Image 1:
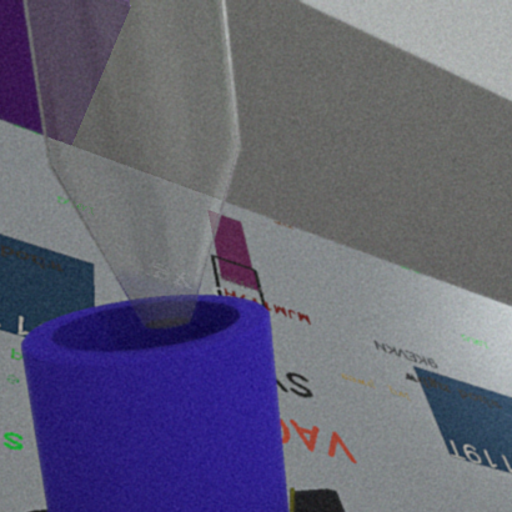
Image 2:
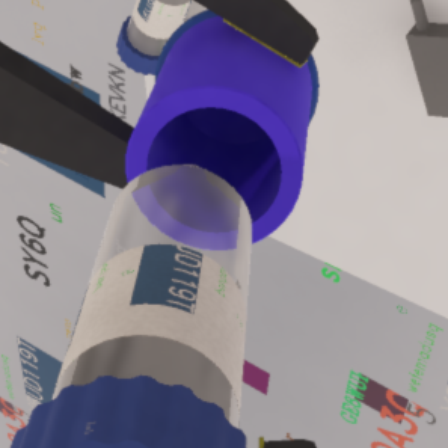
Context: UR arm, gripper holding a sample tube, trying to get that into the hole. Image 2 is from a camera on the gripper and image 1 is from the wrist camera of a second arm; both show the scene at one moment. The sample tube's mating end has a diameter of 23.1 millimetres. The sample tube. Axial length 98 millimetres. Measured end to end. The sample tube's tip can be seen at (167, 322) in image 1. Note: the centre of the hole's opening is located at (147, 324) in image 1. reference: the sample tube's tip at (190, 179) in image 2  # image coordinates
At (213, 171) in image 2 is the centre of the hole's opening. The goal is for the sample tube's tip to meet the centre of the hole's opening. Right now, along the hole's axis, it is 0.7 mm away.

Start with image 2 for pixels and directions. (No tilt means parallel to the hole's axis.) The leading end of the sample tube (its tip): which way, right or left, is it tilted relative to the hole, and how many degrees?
Left, 3°
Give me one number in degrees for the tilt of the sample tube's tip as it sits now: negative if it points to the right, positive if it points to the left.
+3°
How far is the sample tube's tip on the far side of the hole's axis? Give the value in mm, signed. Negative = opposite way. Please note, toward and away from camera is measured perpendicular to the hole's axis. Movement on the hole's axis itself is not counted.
+2.4
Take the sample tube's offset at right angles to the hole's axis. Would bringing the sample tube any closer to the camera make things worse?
No
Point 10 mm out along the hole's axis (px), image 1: (137, 247)
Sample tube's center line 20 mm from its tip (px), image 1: (146, 161)
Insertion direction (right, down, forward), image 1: [0.08, 0.96, 0.25]
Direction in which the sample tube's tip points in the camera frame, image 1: [0.09, 0.97, 0.21]
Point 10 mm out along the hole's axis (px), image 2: (207, 194)
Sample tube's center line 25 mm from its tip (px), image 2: (178, 243)
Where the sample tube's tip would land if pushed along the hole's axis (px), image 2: (190, 177)
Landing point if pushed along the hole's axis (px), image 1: (168, 328)
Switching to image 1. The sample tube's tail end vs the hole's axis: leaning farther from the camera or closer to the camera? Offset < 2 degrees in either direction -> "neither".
Farther
